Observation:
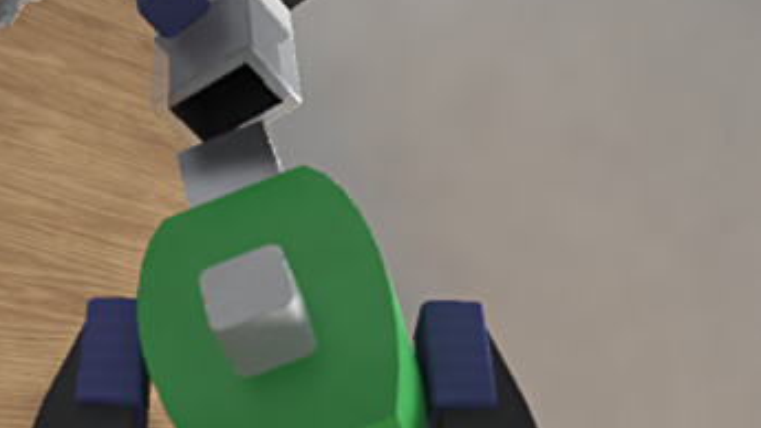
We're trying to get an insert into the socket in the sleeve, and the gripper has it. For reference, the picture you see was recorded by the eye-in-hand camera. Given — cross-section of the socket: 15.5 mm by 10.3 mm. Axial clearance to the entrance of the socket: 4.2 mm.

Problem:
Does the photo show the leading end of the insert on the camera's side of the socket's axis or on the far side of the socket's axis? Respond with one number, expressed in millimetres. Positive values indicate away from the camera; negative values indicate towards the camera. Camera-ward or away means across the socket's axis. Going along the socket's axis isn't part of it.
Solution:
7.4

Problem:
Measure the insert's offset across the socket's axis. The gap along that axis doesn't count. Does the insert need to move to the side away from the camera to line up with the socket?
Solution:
No

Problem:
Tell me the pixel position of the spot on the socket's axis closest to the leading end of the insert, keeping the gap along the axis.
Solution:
[226, 122]

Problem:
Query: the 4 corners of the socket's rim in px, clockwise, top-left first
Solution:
[167, 108], [246, 61], [283, 102], [206, 145]

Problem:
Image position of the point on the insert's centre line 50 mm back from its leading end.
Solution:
[296, 391]

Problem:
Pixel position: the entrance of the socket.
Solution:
[225, 105]

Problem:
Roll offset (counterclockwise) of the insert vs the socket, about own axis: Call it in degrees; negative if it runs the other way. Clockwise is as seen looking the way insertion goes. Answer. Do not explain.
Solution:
-17

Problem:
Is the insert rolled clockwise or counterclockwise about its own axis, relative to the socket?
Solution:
clockwise

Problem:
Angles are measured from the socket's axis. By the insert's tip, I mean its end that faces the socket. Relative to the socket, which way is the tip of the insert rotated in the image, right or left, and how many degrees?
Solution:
Left, 8 degrees

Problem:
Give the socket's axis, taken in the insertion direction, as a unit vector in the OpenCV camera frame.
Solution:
[-0.06, -0.78, 0.62]

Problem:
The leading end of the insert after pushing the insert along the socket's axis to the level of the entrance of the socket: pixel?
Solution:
[227, 139]

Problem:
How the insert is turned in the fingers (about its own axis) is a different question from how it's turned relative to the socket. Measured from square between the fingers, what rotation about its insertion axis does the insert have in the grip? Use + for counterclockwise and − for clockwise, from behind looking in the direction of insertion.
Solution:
19°

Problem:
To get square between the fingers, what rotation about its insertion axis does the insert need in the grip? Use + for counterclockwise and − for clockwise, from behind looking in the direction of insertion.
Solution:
-19°

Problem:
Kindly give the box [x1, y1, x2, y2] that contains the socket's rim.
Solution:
[167, 61, 283, 145]

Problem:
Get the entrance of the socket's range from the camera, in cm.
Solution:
15.5 cm

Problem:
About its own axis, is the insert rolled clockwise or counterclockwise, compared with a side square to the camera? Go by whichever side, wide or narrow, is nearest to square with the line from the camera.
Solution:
counterclockwise

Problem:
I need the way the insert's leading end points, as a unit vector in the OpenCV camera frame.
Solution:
[-0.19, -0.70, 0.69]

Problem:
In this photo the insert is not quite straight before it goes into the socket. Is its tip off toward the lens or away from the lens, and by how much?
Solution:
Away from the lens, 6°

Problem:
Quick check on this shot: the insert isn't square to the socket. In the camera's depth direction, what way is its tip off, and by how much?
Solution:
Away from the camera, 6°

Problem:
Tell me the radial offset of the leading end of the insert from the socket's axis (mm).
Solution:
7.4 mm
